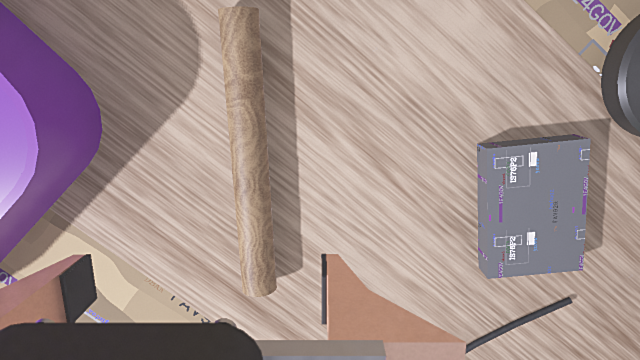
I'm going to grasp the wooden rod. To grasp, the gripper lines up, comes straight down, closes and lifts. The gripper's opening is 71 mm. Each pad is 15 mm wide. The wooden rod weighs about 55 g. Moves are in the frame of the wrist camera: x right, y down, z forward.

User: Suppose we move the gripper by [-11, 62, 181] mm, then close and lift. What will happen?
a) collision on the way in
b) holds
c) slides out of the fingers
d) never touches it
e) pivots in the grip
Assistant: d

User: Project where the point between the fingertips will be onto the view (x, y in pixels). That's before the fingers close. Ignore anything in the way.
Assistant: [257, 305]

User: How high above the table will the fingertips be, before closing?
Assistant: 15 mm

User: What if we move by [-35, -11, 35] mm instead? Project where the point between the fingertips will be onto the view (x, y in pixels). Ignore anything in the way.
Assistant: [141, 227]

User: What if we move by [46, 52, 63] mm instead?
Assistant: [344, 359]

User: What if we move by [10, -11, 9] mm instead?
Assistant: [246, 235]

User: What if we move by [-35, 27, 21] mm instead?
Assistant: [126, 337]
